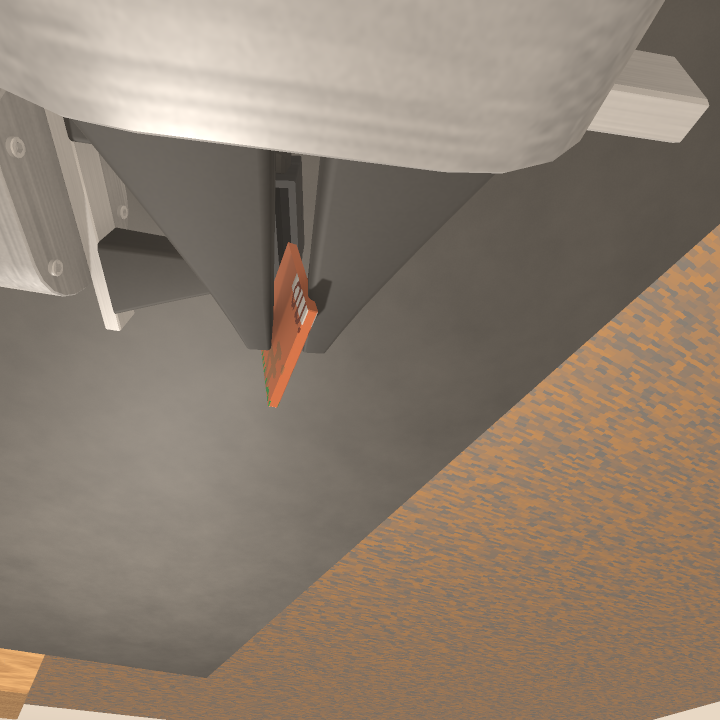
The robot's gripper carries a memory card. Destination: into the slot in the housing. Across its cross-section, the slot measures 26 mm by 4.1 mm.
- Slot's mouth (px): (283, 232)
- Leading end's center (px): (276, 286)
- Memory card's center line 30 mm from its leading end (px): (290, 356)
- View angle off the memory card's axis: 28°
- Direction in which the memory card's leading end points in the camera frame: [-0.23, -0.58, 0.78]
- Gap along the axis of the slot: 28 mm
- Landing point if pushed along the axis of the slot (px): (287, 237)
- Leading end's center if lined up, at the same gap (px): (271, 281)
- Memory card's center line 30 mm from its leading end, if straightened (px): (258, 365)
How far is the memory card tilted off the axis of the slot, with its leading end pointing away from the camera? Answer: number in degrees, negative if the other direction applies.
7
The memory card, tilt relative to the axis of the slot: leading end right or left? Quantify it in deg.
Left, 11°
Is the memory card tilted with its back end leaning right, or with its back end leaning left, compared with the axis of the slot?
Right
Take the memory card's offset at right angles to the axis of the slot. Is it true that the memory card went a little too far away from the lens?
Yes
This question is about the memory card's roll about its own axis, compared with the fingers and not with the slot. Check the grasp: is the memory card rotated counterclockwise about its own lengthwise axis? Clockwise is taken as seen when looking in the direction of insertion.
No
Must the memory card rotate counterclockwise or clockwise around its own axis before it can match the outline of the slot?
Counterclockwise
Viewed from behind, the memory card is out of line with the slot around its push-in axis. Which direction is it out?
Clockwise
